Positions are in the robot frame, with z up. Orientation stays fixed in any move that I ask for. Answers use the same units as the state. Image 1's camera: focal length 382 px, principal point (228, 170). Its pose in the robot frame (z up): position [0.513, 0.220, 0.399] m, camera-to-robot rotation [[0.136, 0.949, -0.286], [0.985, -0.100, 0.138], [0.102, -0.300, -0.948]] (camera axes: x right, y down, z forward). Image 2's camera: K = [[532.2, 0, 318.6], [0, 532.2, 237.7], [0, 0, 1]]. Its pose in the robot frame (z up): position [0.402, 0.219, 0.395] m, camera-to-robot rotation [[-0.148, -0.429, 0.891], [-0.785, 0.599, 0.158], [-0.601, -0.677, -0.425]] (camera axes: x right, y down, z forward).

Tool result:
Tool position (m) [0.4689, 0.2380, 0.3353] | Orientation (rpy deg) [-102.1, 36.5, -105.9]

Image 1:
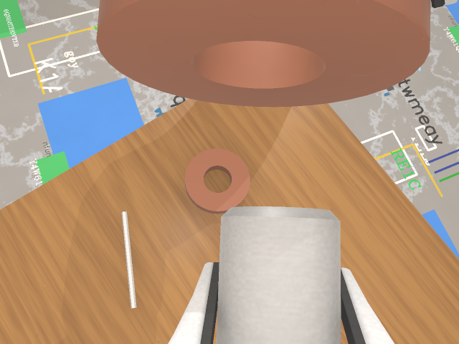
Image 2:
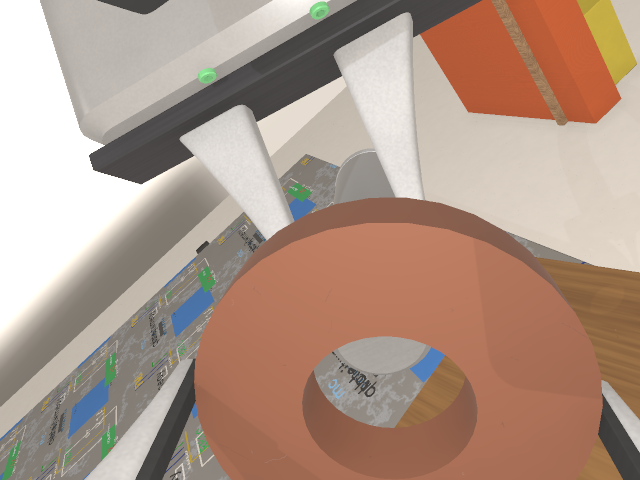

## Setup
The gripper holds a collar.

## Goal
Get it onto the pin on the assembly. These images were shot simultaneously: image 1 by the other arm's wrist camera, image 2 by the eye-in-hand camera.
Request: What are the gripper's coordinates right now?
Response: [0.4689, 0.2380, 0.3353]
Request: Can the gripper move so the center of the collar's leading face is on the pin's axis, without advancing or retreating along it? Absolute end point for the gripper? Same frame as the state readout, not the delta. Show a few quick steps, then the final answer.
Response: Now at [0.4689, 0.2380, 0.3353]
Move by [-0.0004, 0.0074, -0.0099]
x: 0.4689 - 0.0004 = 0.4685
y: 0.2380 + 0.0074 = 0.2454
z: 0.3353 - 0.0099 = 0.3254
Answer: [0.4685, 0.2454, 0.3254]
